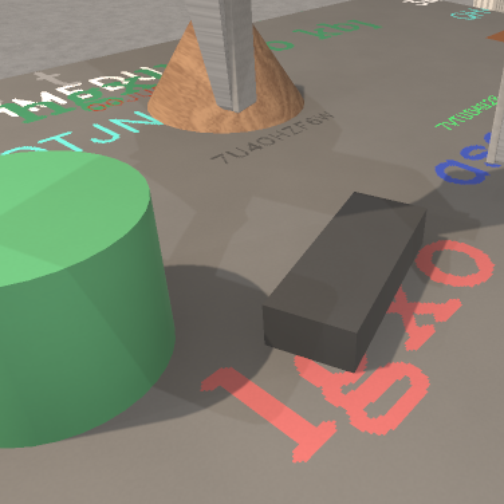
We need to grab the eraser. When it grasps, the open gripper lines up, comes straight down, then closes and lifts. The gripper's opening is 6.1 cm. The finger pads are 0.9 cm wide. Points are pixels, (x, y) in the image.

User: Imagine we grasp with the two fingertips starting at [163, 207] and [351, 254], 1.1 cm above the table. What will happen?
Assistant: A finger hits the eraser on the way in.
